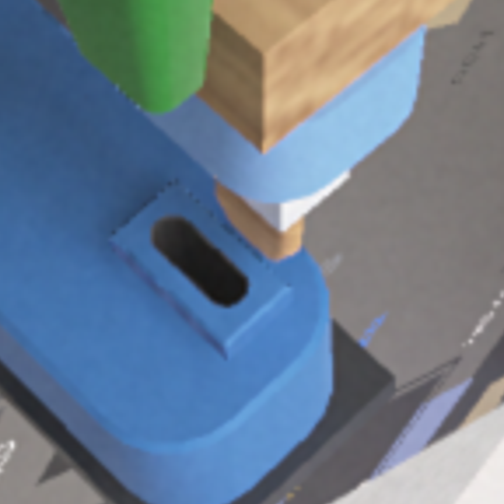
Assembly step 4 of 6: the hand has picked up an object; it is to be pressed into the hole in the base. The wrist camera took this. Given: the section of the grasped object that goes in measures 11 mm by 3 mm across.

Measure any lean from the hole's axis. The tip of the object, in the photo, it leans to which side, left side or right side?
left

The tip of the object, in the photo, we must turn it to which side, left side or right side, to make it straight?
right

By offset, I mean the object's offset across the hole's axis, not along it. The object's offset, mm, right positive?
6.2 mm

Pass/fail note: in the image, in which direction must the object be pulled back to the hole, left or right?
Left

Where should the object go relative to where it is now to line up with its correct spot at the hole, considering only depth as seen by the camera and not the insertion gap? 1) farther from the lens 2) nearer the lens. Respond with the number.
2

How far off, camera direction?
1.3 mm too far from the camera.

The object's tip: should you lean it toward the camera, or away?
away
